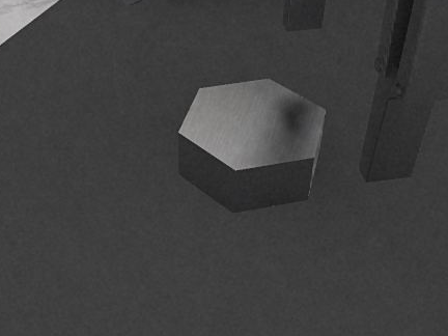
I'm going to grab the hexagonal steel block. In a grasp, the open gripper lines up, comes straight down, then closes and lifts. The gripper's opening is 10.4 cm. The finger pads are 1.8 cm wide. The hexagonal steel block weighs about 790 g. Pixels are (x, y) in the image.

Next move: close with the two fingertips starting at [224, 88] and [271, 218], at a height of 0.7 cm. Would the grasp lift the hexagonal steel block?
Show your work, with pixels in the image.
Way in: clear.
The fingers overlap it by 2.0 cm from their tips.
Width at the pads: 6.5 cm
Once gripped, the pads press on it head-on.
Weight: about 790 g
Center of mass: [251, 142], 0.2 cm horizontally from the middle of where it's gripped
The pads can hold that.
Answer: Yes.
